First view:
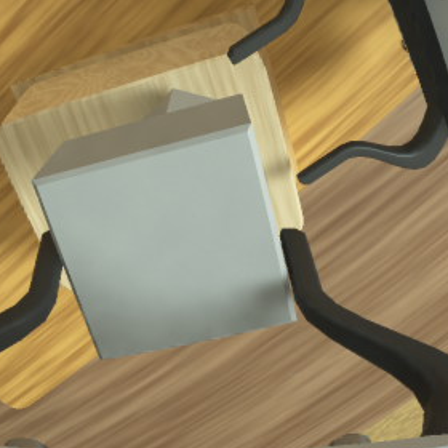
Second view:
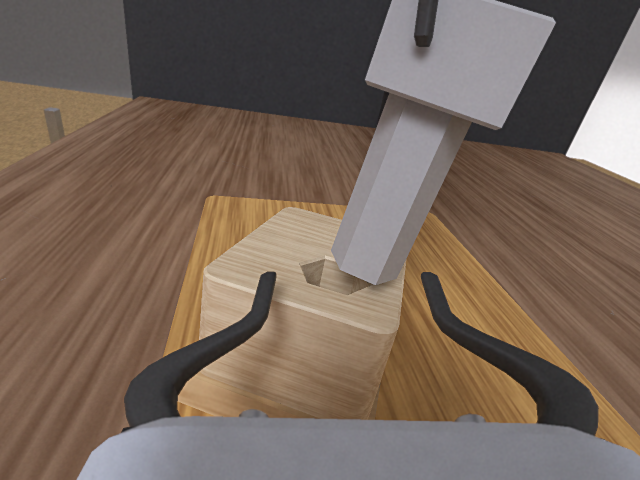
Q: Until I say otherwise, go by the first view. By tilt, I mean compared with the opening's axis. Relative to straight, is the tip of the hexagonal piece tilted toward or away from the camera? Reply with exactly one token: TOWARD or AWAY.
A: AWAY
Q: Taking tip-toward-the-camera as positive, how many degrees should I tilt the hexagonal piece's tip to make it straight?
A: 7.1 degrees
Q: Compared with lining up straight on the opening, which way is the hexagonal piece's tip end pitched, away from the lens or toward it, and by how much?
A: Away from the lens, 7.1°
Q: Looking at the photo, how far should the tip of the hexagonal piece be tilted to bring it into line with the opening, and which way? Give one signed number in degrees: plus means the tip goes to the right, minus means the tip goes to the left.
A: -1.9°
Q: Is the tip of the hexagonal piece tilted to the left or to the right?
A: The tip is tilted to the right.
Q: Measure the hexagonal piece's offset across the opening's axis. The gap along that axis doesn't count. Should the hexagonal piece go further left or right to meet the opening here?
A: right
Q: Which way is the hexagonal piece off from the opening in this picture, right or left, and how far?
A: Left, 3.0 mm
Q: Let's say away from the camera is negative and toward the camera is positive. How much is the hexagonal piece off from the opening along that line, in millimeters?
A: +9.5 mm
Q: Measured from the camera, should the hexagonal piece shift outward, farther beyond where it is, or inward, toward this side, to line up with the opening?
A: Outward
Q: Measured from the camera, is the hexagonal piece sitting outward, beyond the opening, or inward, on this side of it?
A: Inward
